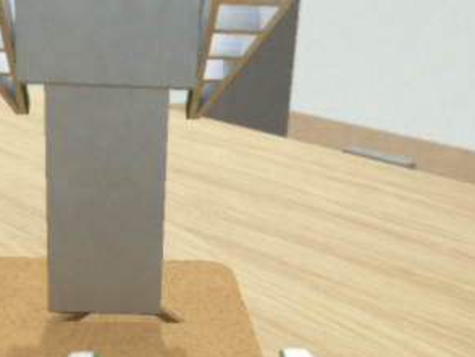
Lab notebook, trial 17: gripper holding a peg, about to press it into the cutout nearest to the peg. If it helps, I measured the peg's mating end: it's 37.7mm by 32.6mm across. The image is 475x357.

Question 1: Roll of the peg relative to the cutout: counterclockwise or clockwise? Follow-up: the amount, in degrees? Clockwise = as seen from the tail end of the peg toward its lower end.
0 degrees
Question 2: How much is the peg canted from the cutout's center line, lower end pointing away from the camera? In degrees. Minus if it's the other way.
-2
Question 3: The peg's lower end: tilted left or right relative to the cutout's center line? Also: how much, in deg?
0 degrees
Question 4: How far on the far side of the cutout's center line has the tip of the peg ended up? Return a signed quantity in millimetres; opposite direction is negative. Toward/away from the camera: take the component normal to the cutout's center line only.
1.0
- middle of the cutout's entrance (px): [122, 307]
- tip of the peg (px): [104, 303]
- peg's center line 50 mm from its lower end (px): [106, 157]
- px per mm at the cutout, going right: 2.9
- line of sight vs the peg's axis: 70 degrees
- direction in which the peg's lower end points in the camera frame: [-0.04, 0.90, 0.43]
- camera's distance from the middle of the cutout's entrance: 30.3 cm
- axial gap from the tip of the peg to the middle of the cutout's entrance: 0.9 mm
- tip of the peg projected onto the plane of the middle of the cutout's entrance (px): [104, 306]
